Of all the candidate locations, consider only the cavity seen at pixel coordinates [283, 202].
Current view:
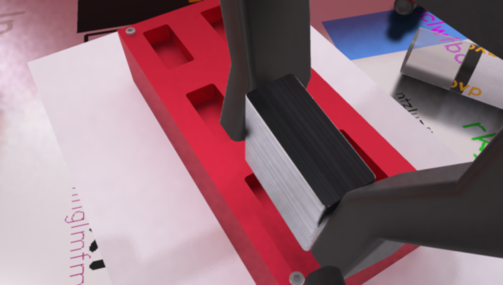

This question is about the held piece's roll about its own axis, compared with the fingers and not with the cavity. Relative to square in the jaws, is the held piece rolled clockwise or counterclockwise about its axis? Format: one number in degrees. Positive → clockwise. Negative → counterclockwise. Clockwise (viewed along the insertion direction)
0
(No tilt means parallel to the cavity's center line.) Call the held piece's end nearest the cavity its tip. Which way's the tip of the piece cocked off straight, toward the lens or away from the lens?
Away
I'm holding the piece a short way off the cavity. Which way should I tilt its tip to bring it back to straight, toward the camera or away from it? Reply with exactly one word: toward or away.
toward
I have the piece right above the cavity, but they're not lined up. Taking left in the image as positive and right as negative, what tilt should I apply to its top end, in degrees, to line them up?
3°
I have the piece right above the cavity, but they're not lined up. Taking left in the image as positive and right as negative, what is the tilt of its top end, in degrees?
-3°
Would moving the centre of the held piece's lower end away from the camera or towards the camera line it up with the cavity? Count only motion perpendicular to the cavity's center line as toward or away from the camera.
away
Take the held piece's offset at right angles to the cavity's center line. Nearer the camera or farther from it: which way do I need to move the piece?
Farther from it.
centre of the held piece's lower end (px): (292, 190)
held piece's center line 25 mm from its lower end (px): (304, 144)
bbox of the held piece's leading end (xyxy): [243, 137, 346, 252]
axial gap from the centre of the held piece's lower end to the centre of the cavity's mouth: 30.0 mm
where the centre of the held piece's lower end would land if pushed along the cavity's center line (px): (287, 238)
